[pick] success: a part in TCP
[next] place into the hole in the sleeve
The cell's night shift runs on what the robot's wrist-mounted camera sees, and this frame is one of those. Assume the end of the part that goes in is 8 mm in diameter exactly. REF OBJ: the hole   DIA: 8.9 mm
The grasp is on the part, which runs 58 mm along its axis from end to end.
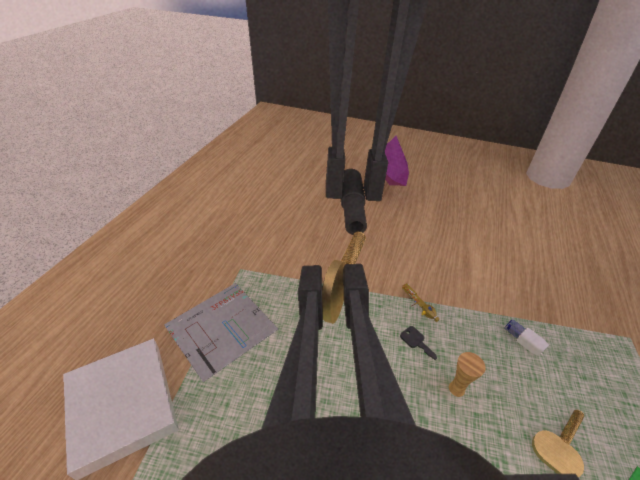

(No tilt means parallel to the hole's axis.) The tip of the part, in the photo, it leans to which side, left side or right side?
right

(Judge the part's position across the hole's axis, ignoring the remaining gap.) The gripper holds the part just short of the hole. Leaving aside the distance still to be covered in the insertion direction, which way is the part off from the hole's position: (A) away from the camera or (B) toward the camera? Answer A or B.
A

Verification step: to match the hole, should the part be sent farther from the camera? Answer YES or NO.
NO

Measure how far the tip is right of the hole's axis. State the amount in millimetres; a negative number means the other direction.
1.5
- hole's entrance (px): (356, 226)
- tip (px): (359, 236)
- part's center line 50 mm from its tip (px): (331, 297)
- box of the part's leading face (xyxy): [353, 231, 366, 241]
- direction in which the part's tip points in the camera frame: [0.36, -0.62, 0.70]
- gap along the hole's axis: 6.7 mm
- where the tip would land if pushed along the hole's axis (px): (358, 229)
